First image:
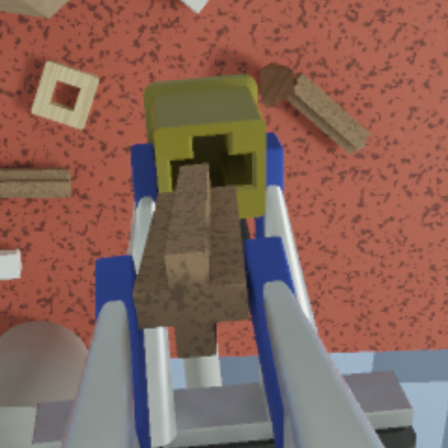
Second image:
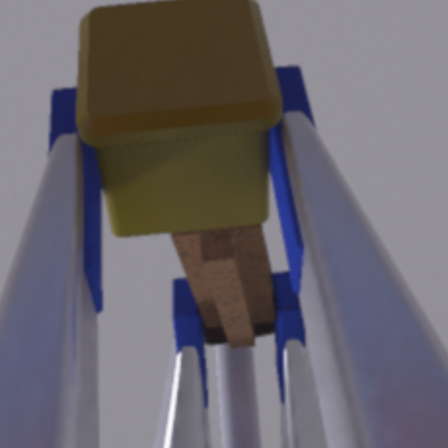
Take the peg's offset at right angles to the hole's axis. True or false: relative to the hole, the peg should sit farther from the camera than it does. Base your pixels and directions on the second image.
False

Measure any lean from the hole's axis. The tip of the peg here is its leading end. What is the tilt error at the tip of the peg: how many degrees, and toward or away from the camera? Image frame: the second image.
14° toward the camera

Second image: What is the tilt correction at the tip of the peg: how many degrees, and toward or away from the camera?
14° away from the camera

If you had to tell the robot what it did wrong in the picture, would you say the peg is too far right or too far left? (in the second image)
I'd say it's too far right.

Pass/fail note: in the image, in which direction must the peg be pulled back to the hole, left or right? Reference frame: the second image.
Left

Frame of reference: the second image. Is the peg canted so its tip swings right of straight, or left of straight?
Left
